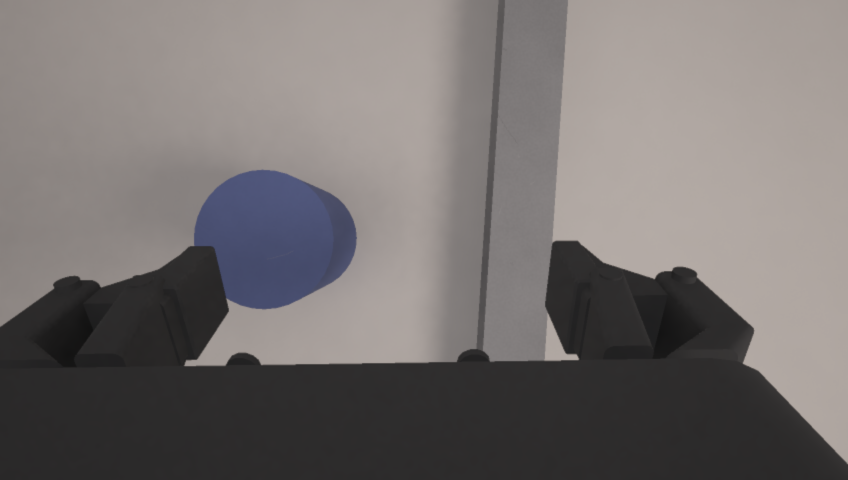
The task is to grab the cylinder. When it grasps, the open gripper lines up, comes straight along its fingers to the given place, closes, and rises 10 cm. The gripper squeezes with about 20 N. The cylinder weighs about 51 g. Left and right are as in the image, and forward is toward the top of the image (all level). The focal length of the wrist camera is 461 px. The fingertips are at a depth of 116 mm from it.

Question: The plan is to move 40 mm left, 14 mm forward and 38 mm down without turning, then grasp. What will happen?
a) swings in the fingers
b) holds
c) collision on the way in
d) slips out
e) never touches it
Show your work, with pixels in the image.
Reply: Open fingertips: (152, 226) and (396, 222)
Their height above the table: 23 mm
Way in: clear.
The fingers overlap it by 29 mm from their tips.
Width at the pads: 39 mm
Once gripped, the pads press on it head-on.
Weight: about 51 g
Center of mass: (287, 238)
The pads can hold that.
Answer: b

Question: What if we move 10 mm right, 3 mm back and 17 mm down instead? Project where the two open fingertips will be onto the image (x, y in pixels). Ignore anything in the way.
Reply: (284, 283) and (567, 278)

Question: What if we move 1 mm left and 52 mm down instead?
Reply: (282, 265) and (507, 262)

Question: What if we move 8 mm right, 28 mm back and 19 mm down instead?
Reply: (277, 369) and (556, 365)

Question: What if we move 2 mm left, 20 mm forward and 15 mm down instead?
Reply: (239, 203) and (527, 199)

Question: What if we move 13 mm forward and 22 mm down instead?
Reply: (254, 228) and (528, 224)

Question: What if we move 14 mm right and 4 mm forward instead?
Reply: (280, 264) and (605, 259)

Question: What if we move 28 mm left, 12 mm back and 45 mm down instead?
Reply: (199, 302) and (432, 298)
